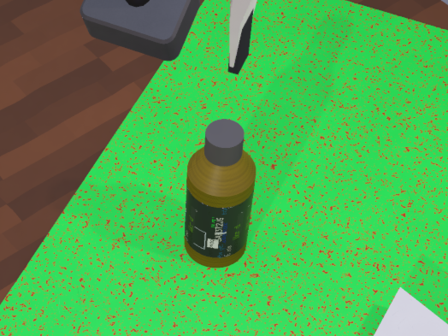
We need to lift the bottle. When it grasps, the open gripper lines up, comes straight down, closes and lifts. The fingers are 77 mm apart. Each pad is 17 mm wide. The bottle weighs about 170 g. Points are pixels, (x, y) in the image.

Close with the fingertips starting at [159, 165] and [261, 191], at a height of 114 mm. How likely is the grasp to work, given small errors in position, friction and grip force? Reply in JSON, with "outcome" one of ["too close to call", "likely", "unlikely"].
{"outcome": "unlikely"}
